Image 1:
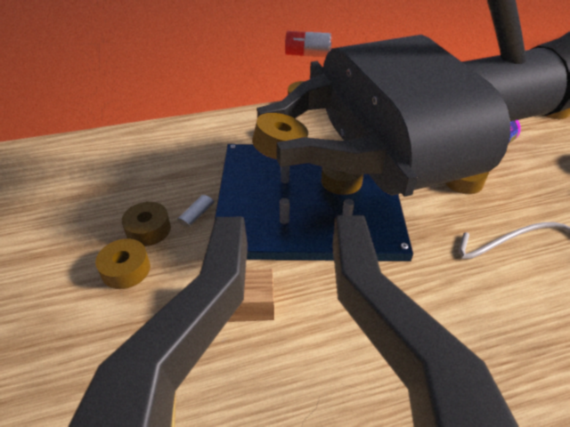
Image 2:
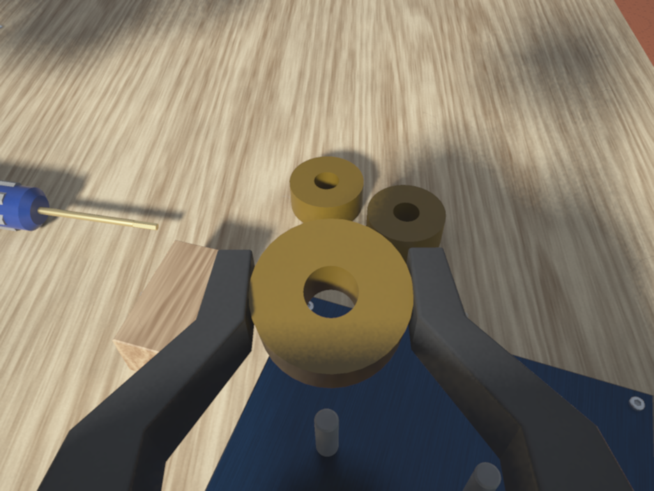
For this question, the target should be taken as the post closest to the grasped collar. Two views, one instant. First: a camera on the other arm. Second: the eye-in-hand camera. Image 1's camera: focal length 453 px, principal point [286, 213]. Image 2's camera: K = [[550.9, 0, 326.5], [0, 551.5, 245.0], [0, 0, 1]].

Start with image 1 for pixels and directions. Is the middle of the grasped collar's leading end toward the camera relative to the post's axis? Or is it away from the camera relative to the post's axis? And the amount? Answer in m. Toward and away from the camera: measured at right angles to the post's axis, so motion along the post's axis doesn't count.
away, 0.0001 m
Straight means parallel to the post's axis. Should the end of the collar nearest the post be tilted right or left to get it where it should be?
right
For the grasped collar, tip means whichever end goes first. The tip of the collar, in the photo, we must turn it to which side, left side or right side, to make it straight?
right
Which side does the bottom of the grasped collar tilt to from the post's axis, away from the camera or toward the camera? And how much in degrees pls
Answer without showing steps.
toward, 5 deg
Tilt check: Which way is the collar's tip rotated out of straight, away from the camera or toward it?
The tip is rotated 5° toward the camera.
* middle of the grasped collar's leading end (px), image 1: [277, 145]
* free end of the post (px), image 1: [284, 201]
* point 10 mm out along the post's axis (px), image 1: [284, 189]
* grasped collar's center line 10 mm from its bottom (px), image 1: [281, 131]
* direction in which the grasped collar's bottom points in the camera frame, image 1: [-0.25, 0.75, 0.61]
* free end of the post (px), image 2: [326, 419]
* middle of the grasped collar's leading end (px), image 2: [330, 313]
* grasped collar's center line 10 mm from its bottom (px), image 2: [330, 297]
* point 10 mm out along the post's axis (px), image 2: [326, 403]
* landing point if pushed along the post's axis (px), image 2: [331, 404]
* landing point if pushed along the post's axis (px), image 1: [278, 201]
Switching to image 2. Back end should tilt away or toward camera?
away
